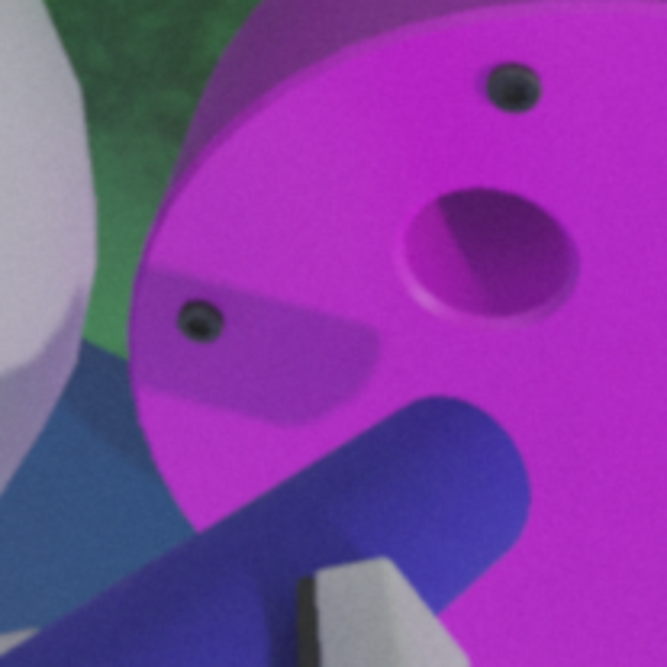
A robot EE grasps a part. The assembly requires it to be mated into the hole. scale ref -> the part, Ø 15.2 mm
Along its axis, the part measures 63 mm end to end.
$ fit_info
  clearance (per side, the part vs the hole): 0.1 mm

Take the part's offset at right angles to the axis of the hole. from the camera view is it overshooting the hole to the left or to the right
to the left
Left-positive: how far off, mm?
0.9 mm
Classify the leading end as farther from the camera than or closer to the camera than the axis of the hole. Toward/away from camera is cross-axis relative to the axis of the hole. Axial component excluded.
Farther
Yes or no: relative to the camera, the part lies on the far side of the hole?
Yes
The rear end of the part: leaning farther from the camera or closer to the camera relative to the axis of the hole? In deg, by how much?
Closer, 25.4 degrees
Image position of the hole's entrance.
(485, 260)
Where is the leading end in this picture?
(451, 480)
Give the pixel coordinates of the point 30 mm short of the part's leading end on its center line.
(284, 605)
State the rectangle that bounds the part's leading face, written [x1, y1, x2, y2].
[375, 395, 531, 566]
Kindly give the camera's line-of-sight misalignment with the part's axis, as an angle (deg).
30.7 degrees
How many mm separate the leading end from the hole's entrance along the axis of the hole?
13.5 mm
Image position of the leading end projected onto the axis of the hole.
(474, 364)
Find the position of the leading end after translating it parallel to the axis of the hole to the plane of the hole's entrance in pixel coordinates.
(463, 371)
